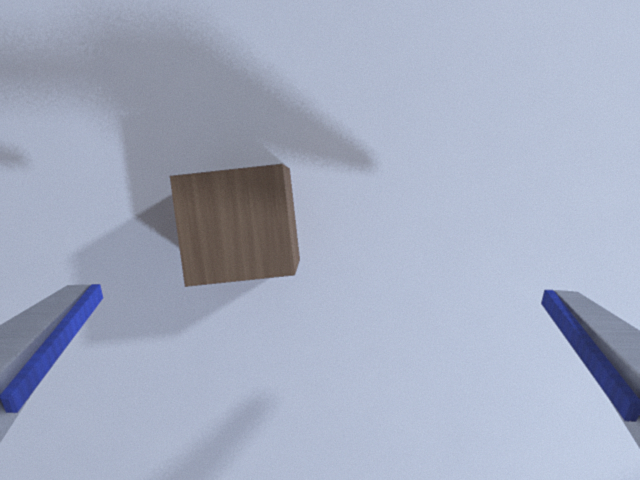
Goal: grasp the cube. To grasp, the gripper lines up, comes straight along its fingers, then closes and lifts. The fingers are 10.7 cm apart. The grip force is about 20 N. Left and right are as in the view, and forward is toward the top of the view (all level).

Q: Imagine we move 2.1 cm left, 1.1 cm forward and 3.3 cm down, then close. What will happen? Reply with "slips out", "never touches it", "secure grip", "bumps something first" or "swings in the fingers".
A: secure grip
